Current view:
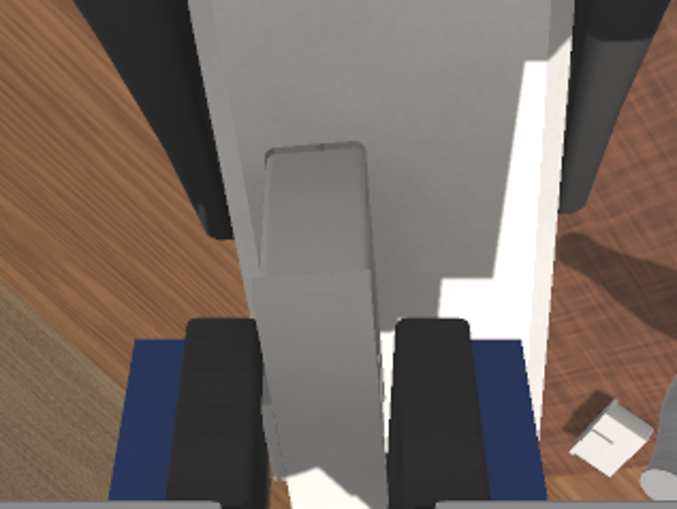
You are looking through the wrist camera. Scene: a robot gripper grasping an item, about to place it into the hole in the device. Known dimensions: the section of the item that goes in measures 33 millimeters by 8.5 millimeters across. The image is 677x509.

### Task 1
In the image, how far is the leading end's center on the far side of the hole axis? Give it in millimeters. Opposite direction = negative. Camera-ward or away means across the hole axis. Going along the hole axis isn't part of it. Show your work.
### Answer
Leading end at (331, 294), hole at (331, 291)
Gap along the axis ≈ 0.4 mm
Pushed straight in, it lands at (331, 291)
Its miss has a component of 0.4 px farther from the camera
Scale that way ≈ 7.79 px/mm
Offset = 0.4 / 7.79 = 0.1 mm
Final answer: 0.1
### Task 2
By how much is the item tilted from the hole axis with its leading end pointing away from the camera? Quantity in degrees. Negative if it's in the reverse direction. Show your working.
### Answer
If it were straight, the item would be seen about 41° from end-on
It's seen about 41° from end-on
Its rear end leans 41 - 41 = 0°
Final answer: 0
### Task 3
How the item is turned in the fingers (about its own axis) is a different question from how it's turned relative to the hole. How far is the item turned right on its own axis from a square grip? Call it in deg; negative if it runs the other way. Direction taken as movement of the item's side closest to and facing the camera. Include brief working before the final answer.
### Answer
Across its leading end, its midline runs from (288, 297) to (374, 291)
Square in the fingers, that would run from (288, 294) to (374, 294)
So it's rolled about 5° left
Final answer: -5
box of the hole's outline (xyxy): [262, 140, 385, 409]
